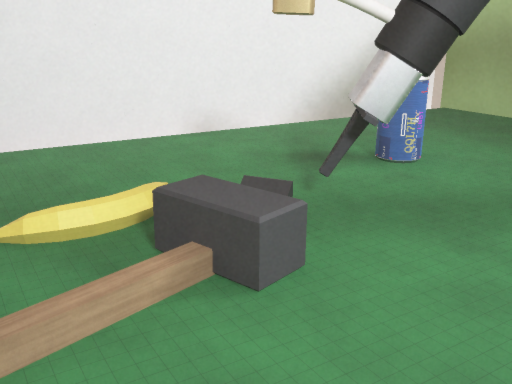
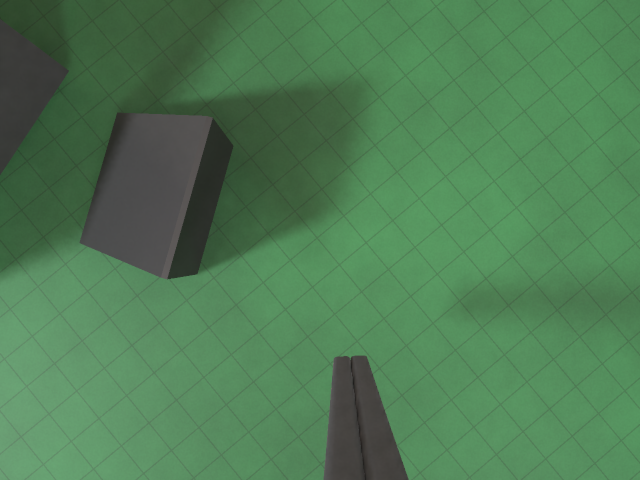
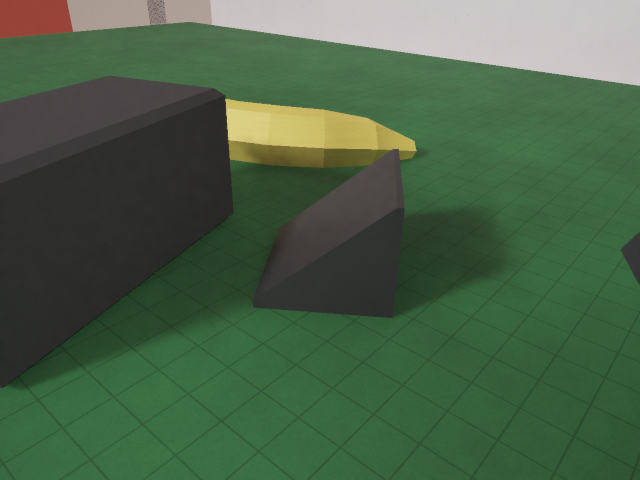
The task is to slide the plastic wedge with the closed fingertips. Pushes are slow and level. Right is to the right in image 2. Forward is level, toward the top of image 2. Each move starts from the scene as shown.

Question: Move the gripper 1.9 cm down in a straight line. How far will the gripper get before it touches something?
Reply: All the way

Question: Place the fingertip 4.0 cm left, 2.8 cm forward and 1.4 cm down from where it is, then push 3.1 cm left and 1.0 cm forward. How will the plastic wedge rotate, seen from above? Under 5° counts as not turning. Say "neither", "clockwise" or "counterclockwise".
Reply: clockwise

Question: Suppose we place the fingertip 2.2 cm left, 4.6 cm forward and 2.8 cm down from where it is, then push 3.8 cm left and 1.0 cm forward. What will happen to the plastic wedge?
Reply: It slides along with almost no turn.

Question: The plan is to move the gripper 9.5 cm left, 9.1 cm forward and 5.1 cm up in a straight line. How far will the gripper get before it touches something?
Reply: All the way

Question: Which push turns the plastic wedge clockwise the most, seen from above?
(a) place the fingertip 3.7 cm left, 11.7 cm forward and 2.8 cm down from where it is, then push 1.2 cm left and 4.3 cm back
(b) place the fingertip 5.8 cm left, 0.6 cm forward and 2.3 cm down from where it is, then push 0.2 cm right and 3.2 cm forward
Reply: (a)

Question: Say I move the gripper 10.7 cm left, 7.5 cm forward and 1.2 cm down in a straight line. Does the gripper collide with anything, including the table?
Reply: Yes

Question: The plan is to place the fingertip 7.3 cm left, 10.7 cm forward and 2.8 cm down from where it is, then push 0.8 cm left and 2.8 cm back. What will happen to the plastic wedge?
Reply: It slides, and turns counterclockwise by about 15° (seen from above).

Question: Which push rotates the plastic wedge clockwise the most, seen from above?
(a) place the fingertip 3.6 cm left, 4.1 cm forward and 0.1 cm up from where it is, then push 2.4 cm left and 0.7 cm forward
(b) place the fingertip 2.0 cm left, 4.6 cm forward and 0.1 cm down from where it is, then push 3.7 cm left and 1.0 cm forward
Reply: (a)

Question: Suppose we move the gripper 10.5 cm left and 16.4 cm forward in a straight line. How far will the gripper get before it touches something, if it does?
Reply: About 7.7 cm
